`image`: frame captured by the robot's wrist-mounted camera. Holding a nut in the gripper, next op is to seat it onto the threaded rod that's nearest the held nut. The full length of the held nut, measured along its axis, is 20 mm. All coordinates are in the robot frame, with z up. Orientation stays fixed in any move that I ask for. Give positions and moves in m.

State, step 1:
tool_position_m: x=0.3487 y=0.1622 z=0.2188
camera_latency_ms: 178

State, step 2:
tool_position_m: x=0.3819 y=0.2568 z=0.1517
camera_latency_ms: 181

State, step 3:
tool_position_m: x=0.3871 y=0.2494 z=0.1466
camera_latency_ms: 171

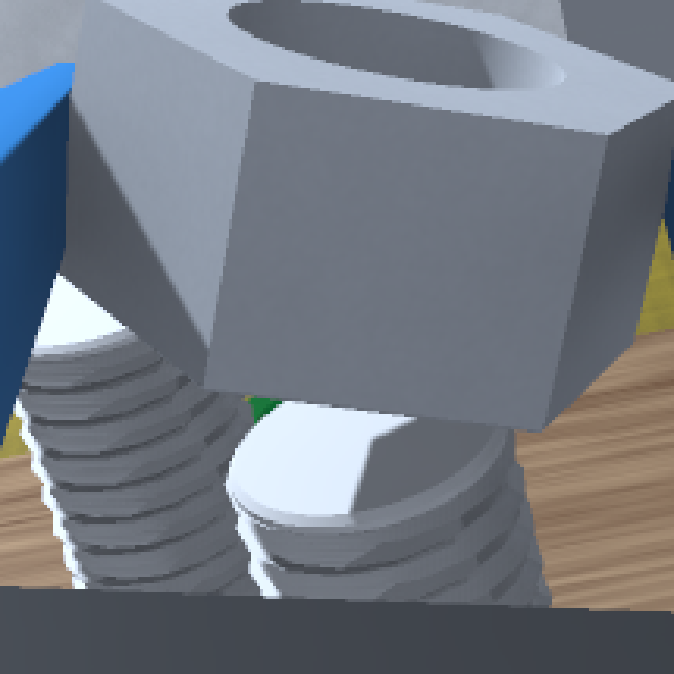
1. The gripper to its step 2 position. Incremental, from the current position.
x=-0.0052 y=0.0074 z=0.0051
